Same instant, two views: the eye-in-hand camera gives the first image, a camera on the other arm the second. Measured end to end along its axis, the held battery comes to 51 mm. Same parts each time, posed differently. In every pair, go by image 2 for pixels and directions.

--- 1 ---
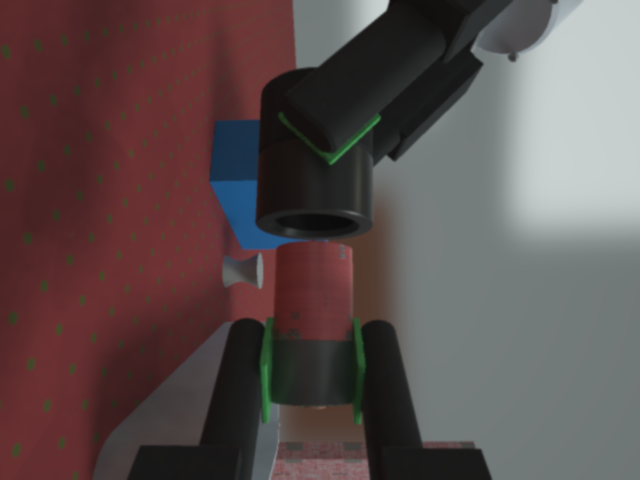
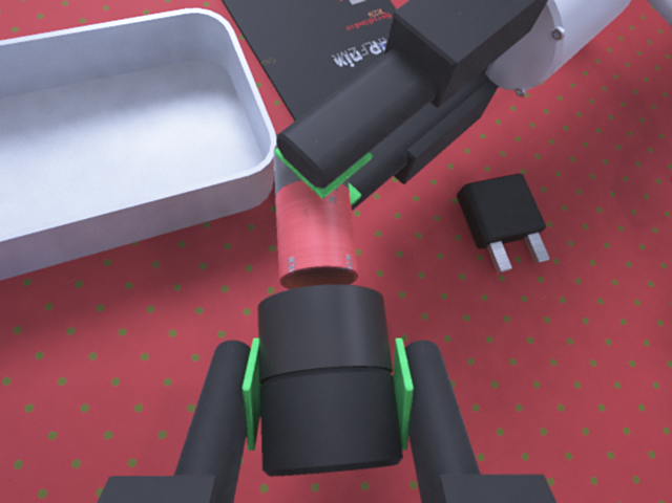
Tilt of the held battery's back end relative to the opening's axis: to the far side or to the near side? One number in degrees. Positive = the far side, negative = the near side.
0
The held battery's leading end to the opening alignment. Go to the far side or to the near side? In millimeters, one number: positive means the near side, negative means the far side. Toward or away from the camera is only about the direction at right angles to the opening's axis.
0
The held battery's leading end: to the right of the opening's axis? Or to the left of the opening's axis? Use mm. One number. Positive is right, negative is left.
0
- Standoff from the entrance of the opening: 8 mm

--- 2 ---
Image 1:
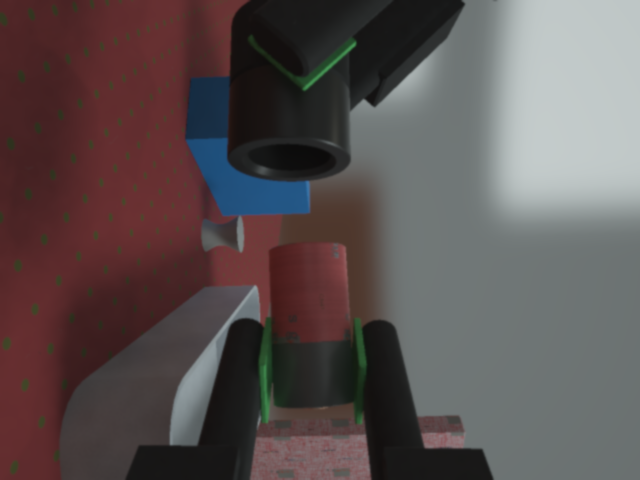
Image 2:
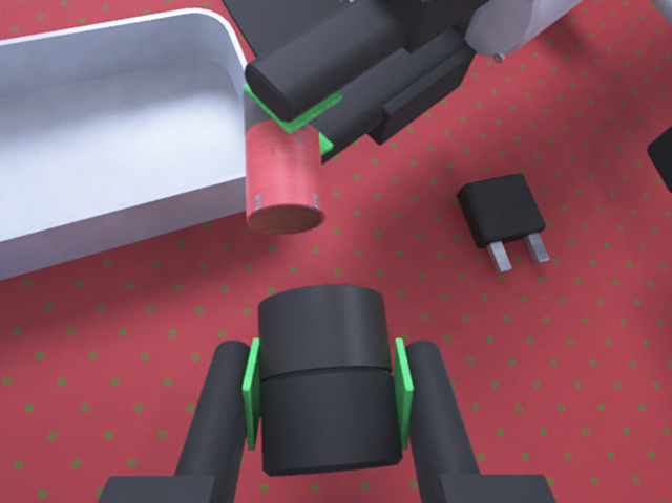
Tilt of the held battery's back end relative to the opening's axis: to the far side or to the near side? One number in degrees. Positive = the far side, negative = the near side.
-3
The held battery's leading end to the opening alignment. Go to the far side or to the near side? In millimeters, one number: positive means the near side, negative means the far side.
-6
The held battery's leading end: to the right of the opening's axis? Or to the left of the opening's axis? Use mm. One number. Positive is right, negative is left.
-9
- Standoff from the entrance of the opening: 27 mm

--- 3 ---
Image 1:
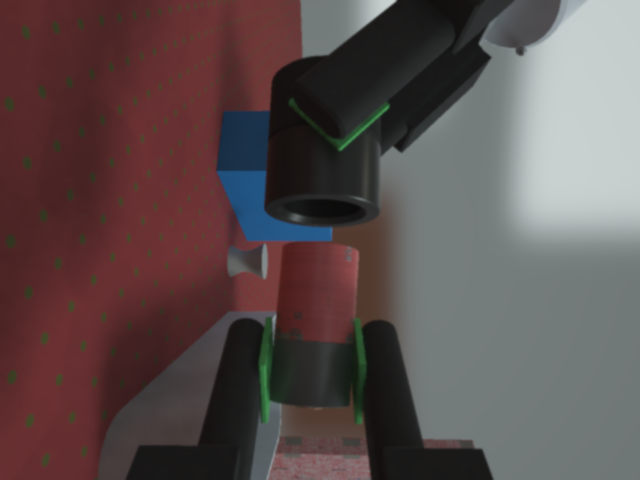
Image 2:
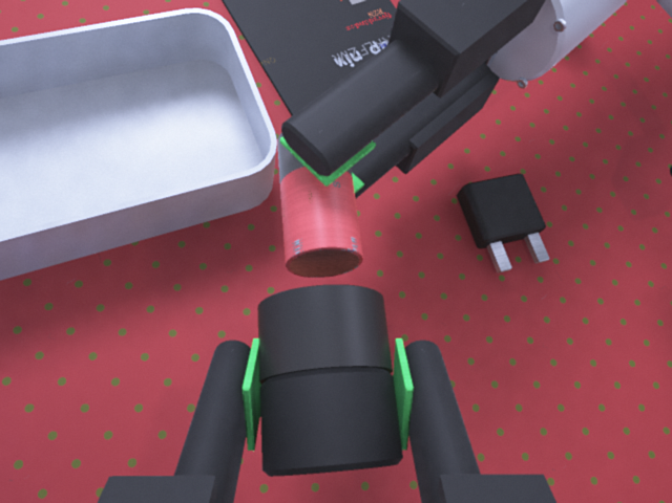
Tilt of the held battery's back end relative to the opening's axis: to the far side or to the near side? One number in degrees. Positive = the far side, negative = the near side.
2
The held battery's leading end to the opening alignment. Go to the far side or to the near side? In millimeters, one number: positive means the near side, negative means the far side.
0
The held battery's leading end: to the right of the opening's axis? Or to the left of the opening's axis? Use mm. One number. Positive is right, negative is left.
2
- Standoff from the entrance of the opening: 14 mm

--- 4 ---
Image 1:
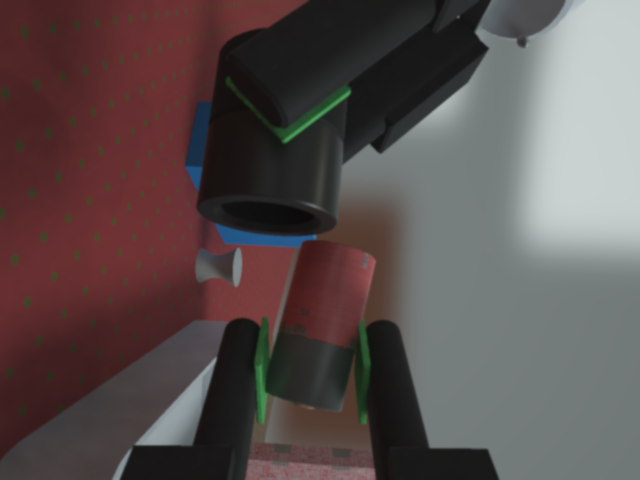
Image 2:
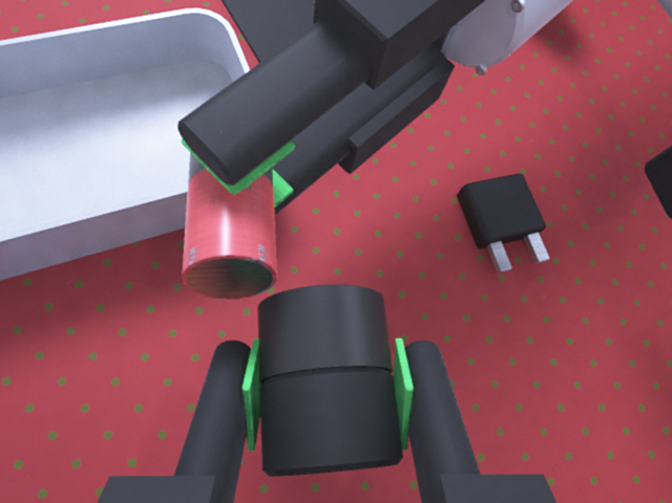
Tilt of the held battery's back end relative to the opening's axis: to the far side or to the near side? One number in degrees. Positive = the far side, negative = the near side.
9
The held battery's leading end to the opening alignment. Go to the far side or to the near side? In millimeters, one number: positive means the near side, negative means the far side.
-22
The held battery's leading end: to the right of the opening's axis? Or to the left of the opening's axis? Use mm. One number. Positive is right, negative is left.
-27
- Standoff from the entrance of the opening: 2 mm

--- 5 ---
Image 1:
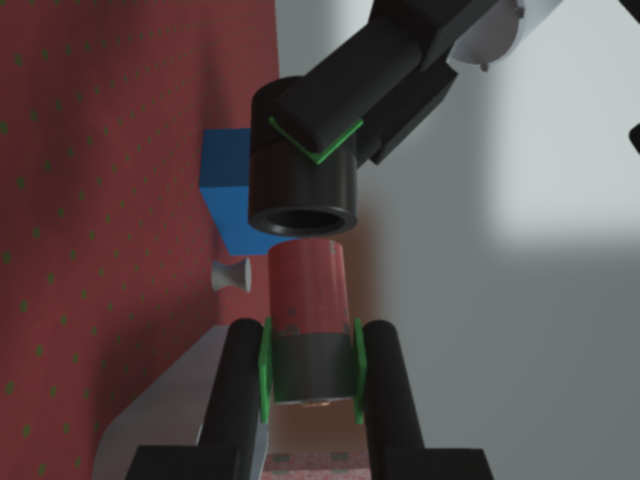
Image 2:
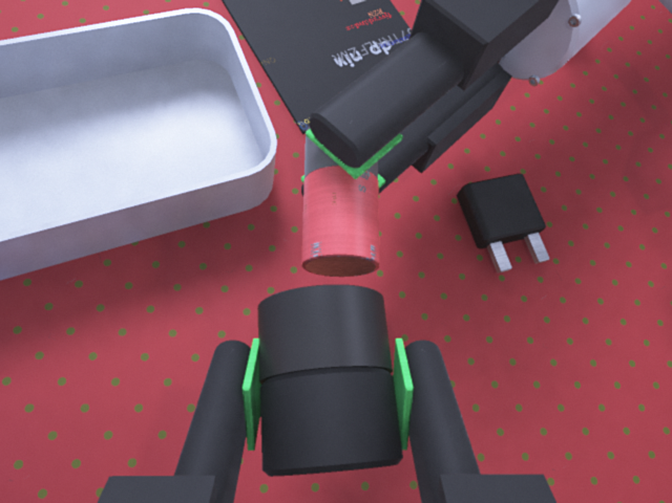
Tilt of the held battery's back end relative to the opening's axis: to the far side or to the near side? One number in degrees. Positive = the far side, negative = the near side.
-3
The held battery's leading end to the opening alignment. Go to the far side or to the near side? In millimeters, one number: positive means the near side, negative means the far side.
0
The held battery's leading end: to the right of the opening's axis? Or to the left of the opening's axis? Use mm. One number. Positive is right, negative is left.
7
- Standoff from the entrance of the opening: 12 mm
